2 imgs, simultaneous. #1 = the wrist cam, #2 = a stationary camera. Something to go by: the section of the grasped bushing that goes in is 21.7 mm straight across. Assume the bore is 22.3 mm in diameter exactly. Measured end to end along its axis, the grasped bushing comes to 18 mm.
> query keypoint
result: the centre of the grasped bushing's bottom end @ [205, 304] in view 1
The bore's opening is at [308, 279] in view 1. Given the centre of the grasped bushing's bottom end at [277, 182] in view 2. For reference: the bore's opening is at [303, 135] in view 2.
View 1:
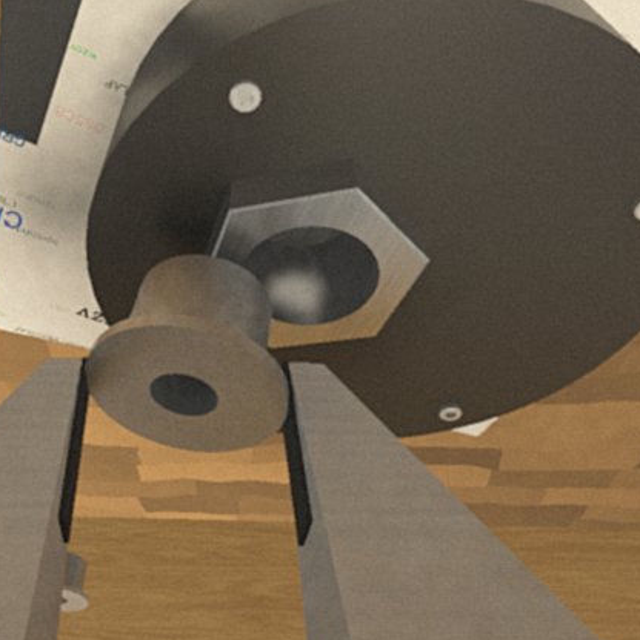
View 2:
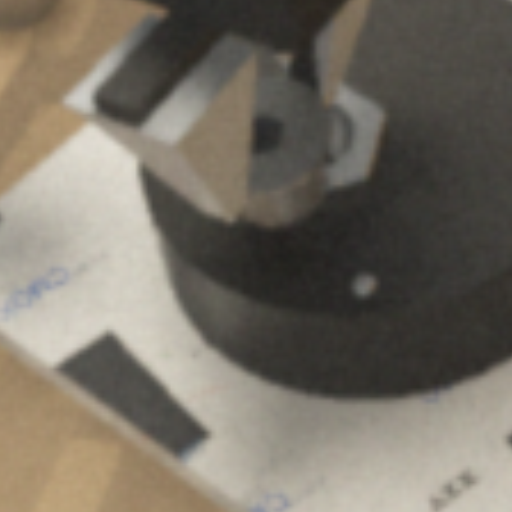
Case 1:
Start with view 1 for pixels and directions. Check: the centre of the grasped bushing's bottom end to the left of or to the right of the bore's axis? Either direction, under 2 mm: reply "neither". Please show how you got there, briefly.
Leading end at [205, 304], bore at [308, 279]
Gap along the axis ≈ 3.8 mm
Pushed straight in, it lands at [206, 288]
Its miss has a component of 102.0 px left
Scale that way ≈ 6.1 px/mm
Offset = 102.0 / 6.1 = 16.7 mm
Final answer: left

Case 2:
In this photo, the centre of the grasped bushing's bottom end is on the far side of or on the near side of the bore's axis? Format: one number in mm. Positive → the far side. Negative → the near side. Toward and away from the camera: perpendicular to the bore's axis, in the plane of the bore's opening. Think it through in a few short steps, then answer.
View 1: leading end at [205, 304], bore at [308, 279]
View 2: leading end at [277, 182], bore at [303, 135]
Let g be the gap along the axis, d the offset away from view 1's camera, and s the offset to the right in view 1
s ≈ -16.7 mm
In view 1 it looks 2.9 mm out along the axis: 0.69 g + 0.72 d + 0.08 s = 2.9
In view 2 it looks -8.8 mm out along the axis: 0.66 g - 0.42 d + 0.62 s = -8.8
Solving: g = 3.8 mm, d = 2.3 mm
Final answer: 2.3

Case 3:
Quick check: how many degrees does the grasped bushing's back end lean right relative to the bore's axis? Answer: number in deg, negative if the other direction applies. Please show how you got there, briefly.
Leading end at [205, 304]
10 mm back along its center line: [194, 351]
If it were straight, that would be at [201, 352]
The difference has a component of 7.0 px left
At about 6.57 px/mm, that's 7.0 / 6.57 = 1.1 mm
Its back end leans asin(1.1 / 10) = 6° that way, so its leading end points right
Final answer: -6

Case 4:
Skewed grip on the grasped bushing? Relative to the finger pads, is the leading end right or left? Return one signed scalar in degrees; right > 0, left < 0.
11
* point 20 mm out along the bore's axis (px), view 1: [317, 378]
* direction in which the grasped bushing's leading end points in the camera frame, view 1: [0.19, -0.66, 0.72]
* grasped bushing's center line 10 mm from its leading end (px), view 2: [268, 156]
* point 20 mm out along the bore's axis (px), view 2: [291, 73]
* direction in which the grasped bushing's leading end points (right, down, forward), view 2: [0.10, 0.50, 0.86]
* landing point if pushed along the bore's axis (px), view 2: [280, 194]
